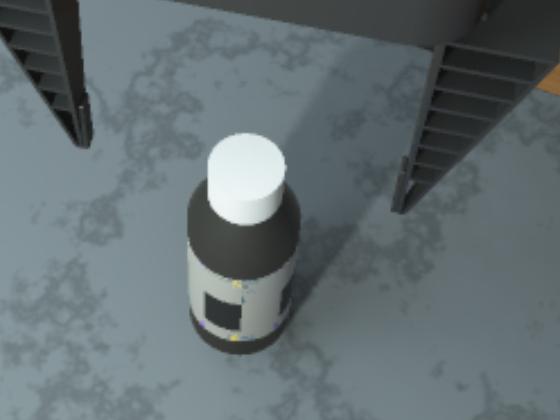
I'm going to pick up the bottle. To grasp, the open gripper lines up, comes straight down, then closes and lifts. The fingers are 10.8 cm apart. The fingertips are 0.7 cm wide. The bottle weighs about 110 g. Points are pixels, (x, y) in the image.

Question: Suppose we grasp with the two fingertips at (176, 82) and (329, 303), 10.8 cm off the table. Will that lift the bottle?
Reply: Yes.
